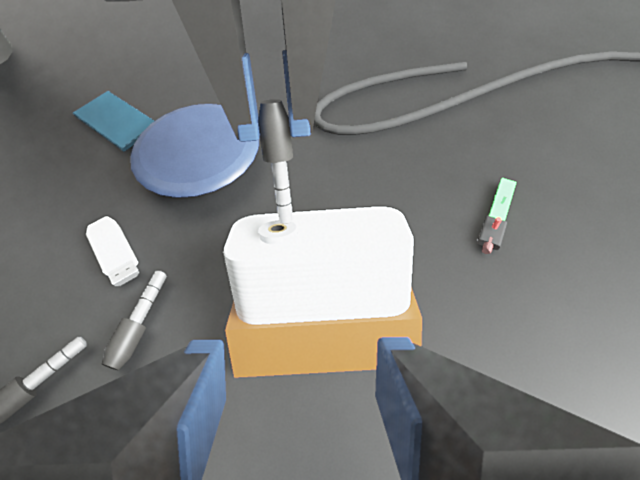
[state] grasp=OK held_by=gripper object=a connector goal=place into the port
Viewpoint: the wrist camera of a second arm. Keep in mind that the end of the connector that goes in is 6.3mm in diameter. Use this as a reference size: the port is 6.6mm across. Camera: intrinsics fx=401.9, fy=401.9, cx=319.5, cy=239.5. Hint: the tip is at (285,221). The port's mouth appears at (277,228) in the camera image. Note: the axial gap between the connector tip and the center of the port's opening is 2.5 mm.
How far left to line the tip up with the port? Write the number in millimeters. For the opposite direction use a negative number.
4

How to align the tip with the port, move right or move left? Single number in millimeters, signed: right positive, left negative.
-4
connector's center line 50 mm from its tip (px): (271,108)
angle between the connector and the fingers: 1.2°
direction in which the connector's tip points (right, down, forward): [0.07, 0.87, 0.49]
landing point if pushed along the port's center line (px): (286,226)
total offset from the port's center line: 4 mm
